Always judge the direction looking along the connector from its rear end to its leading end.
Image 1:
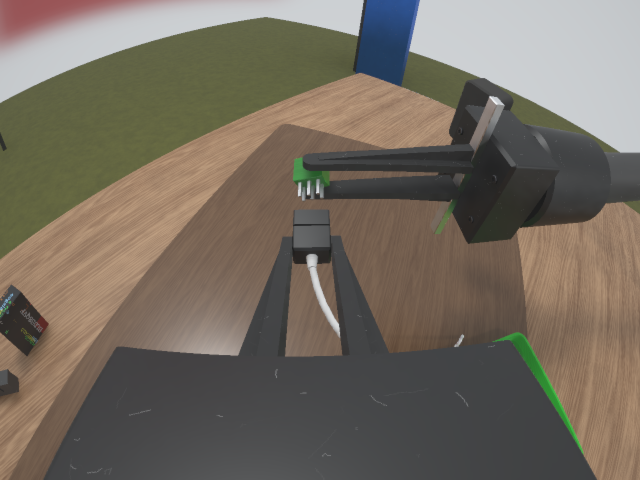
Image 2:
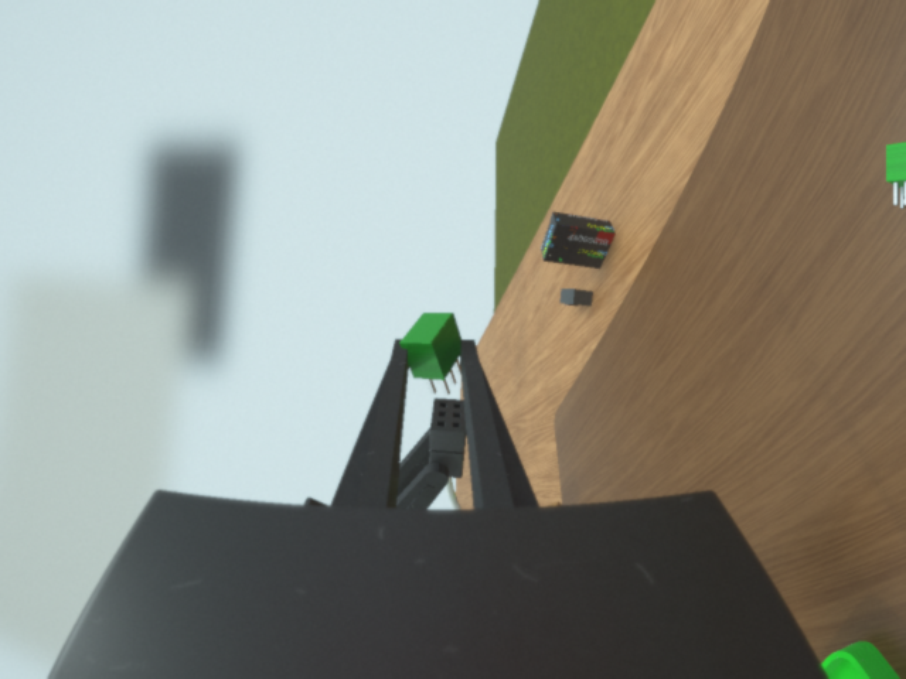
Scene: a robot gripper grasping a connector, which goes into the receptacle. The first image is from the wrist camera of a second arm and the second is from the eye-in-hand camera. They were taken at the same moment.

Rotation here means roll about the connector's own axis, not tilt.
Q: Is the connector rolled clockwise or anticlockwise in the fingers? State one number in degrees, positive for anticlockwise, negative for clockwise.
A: -26
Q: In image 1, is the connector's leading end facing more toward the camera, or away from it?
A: toward
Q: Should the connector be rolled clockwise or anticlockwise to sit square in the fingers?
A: anticlockwise
